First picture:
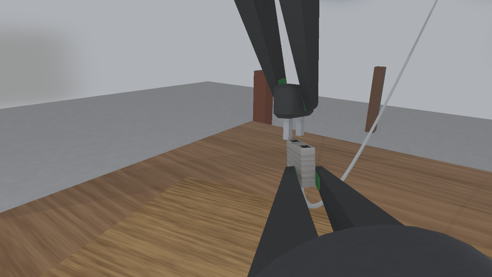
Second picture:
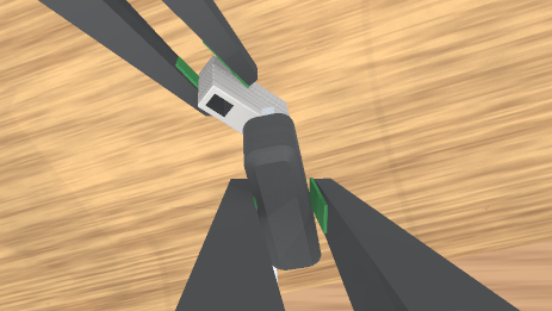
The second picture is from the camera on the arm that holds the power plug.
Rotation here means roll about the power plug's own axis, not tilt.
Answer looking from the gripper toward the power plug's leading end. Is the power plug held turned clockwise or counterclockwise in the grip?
Counterclockwise

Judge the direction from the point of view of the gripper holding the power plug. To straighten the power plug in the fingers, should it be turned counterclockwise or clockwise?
Clockwise

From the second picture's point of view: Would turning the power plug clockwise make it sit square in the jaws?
Yes
